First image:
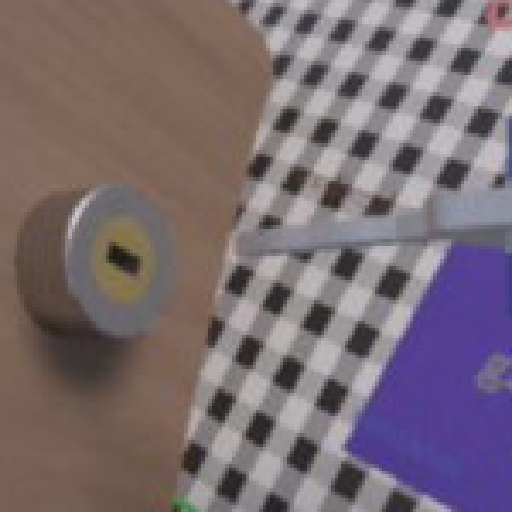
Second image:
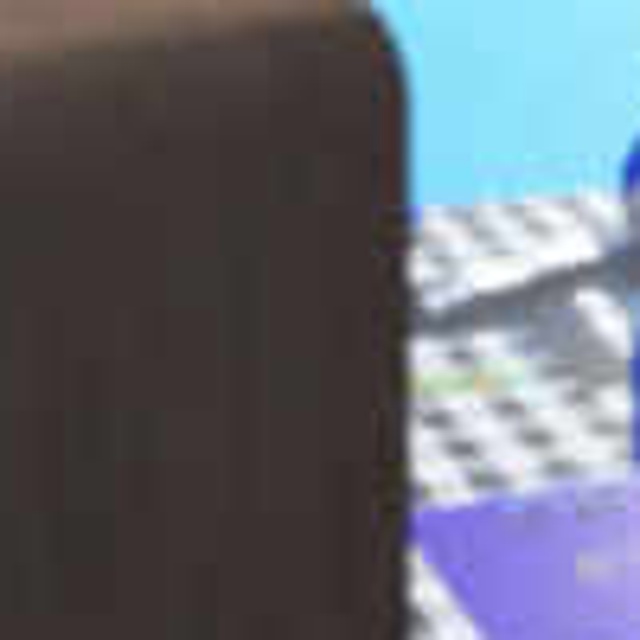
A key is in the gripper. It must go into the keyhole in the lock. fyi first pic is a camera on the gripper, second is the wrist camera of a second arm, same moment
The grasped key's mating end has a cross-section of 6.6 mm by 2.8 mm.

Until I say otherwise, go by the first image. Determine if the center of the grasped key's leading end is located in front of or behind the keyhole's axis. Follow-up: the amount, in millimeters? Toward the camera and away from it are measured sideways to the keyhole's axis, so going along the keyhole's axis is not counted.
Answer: 1 mm in front

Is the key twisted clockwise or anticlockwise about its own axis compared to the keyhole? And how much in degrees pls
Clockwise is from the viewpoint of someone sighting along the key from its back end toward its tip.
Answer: 18.6 degrees anticlockwise

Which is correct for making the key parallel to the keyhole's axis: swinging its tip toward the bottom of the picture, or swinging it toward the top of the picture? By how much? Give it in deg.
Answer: 1.1 degrees up

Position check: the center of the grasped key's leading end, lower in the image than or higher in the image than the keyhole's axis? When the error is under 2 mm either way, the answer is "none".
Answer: none

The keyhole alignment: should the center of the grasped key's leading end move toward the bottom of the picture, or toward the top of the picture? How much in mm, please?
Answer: 1 mm down

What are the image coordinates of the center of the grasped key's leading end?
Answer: (239, 245)

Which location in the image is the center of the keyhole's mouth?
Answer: (123, 259)

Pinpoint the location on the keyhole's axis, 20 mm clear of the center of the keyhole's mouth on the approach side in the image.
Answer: (226, 251)

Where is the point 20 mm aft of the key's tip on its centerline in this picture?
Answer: (368, 231)

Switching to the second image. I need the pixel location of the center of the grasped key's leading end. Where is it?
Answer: (424, 310)

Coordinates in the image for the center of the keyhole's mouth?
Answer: (244, 375)

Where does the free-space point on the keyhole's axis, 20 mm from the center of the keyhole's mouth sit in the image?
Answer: (402, 328)

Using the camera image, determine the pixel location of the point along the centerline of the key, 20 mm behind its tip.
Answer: (558, 269)

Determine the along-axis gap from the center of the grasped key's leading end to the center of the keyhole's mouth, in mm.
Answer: 23

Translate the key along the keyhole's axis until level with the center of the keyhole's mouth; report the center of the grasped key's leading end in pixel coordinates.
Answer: (242, 363)

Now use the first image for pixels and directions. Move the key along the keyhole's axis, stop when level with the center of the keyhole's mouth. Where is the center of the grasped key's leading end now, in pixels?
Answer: (118, 255)

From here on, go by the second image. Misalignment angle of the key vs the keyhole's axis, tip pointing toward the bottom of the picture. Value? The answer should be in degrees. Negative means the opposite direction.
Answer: 0.5

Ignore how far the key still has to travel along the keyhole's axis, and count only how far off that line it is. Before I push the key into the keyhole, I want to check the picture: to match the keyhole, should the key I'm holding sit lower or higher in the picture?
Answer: lower

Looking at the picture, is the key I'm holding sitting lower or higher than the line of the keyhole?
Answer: higher
